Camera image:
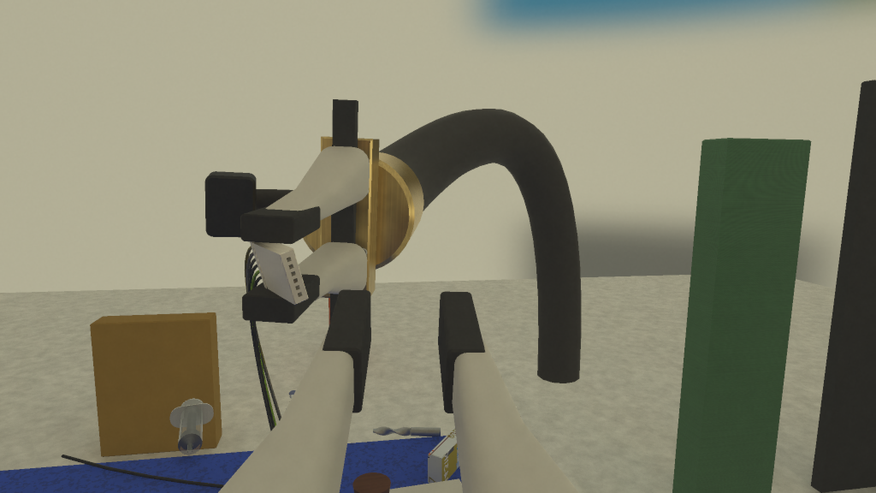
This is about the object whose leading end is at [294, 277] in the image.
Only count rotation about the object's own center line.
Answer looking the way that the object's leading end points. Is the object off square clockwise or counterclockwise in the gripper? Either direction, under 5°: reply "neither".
Clockwise

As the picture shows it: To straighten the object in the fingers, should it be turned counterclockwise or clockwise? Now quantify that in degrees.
17° clockwise
